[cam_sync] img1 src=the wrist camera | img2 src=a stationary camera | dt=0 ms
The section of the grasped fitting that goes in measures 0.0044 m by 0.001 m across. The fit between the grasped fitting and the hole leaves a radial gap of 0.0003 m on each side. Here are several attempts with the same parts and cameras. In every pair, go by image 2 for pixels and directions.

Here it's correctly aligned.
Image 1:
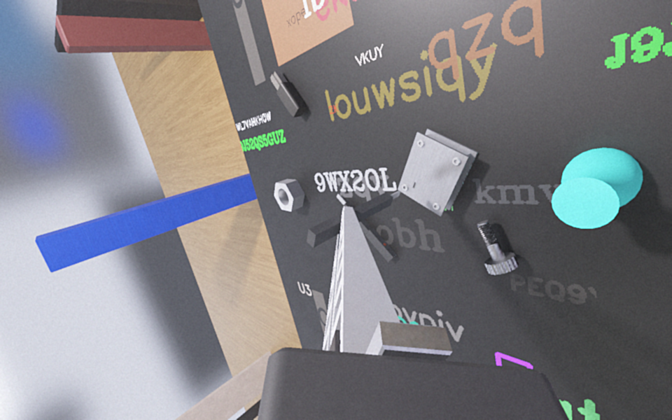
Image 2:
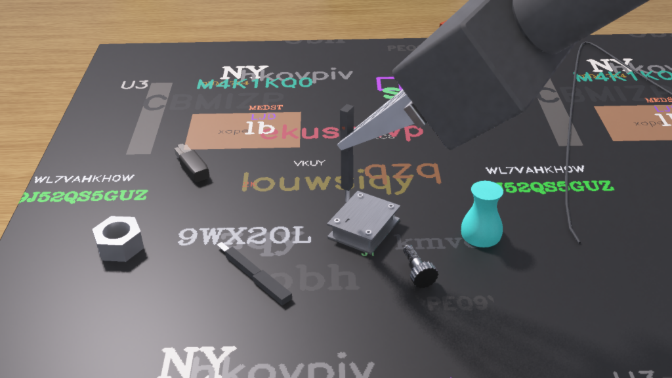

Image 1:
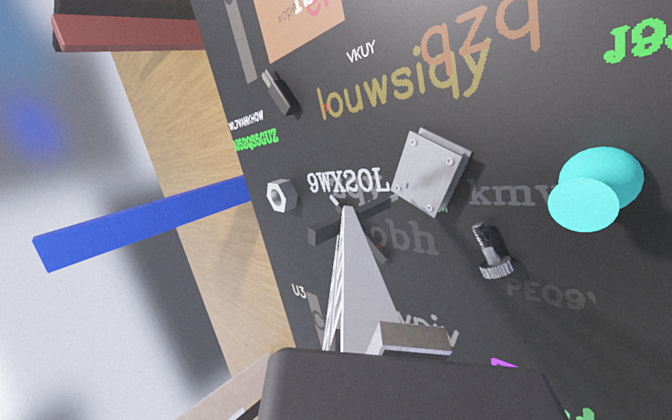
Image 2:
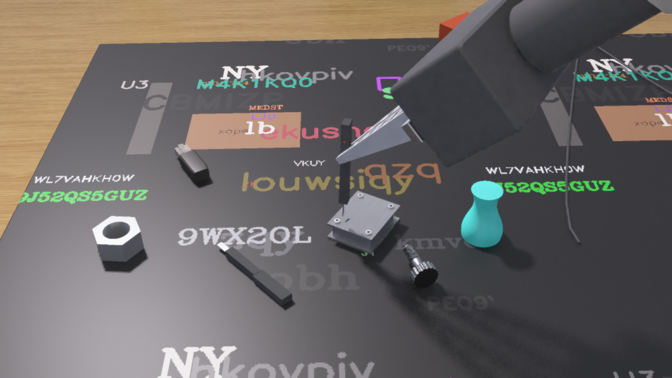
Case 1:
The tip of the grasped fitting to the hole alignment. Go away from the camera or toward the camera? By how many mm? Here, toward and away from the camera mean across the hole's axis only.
4.8 mm away
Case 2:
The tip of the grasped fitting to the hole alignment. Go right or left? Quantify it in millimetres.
2.8 mm right

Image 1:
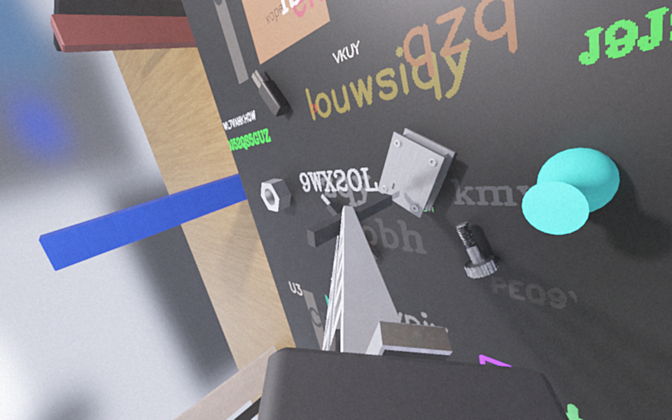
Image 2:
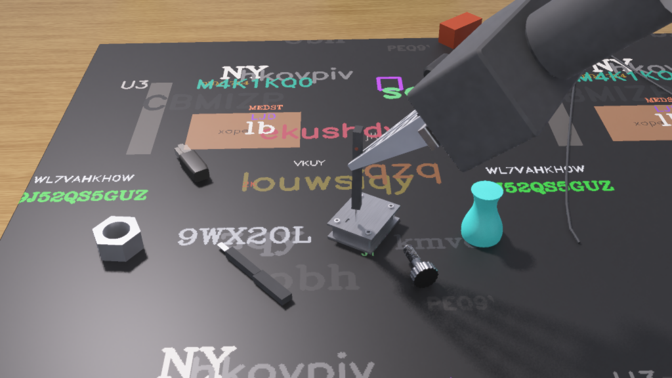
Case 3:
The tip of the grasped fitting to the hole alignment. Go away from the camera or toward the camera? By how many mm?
3.8 mm away
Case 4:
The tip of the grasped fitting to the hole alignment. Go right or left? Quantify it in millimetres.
6.7 mm left
